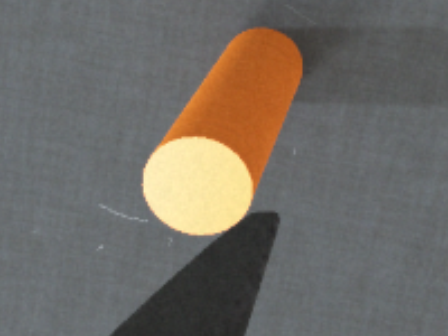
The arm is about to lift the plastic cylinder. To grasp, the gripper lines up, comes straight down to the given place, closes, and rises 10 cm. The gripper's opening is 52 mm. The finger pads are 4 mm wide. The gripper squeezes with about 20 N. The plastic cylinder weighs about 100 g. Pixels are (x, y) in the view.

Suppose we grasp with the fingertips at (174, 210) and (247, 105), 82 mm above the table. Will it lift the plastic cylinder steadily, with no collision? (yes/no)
yes
